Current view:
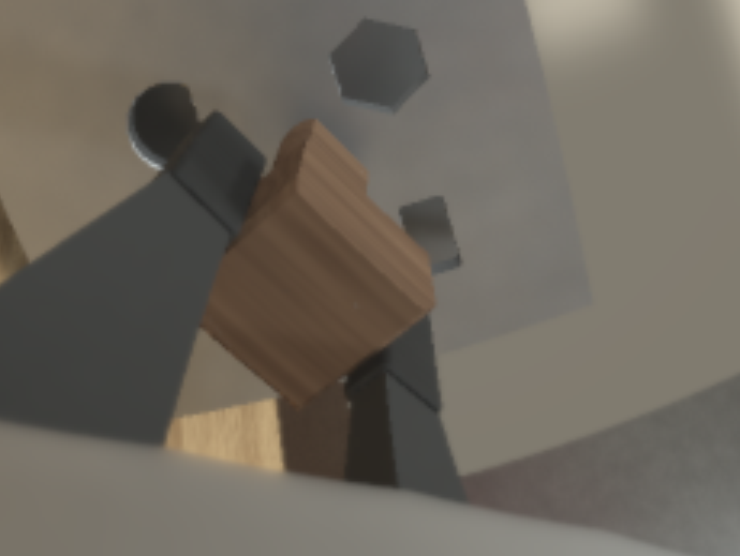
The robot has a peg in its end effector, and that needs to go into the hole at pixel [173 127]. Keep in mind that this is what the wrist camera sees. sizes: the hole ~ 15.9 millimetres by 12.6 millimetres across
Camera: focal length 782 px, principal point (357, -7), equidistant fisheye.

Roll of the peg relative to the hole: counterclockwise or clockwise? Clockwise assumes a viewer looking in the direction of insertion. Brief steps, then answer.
Across its tip, its midline runs from (290, 129) to (354, 191)
Matched to the hole, that would run from (309, 119) to (336, 201)
So it's rolled about 27° counterclockwise
Answer: Counterclockwise

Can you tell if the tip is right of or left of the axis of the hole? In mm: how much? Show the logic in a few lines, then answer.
Tip at (322, 161), hole at (173, 127)
Gap along the axis ≈ 4.8 mm
Pushed straight in, it lands at (322, 150)
Its miss has a component of 151.1 px right
Scale that way ≈ 5.84 px/mm
Offset = 151.1 / 5.84 = 25.9 mm
Answer: 25.9 mm right
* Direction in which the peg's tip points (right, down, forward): [0.02, -0.12, 0.99]
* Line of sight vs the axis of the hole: 22°
